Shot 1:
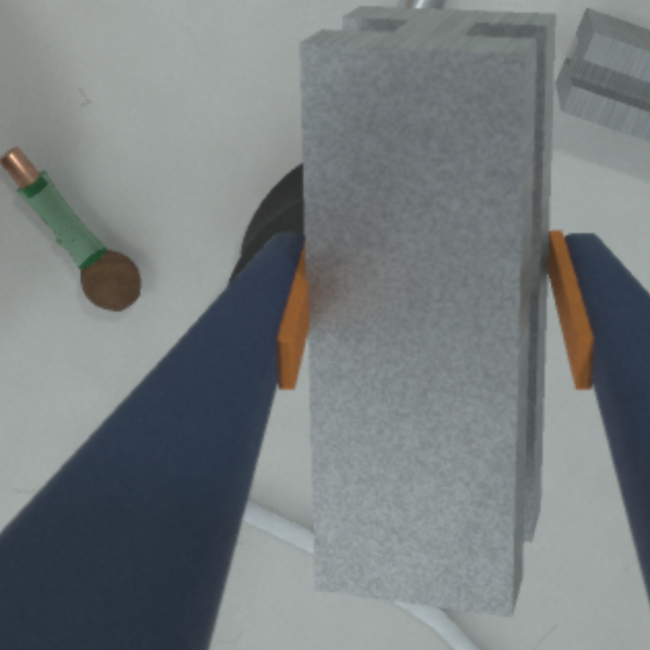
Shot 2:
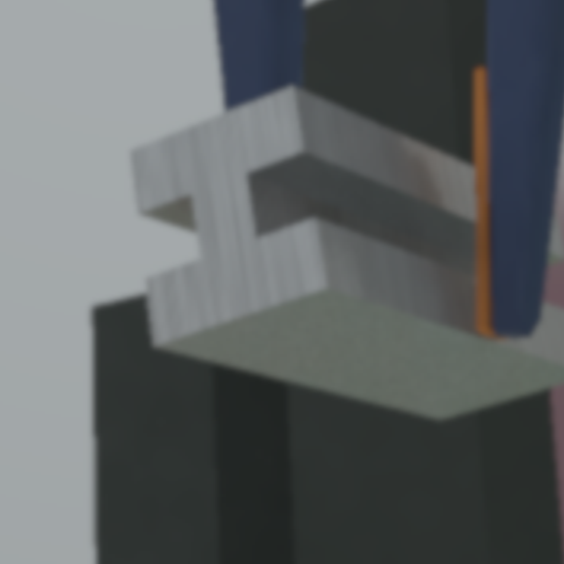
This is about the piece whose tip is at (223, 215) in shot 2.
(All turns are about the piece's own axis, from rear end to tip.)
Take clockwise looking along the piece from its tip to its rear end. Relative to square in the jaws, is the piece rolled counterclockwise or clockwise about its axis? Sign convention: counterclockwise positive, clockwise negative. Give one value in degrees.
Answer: 12
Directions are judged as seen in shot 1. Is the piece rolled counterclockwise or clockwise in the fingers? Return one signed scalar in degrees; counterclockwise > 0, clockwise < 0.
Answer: -12
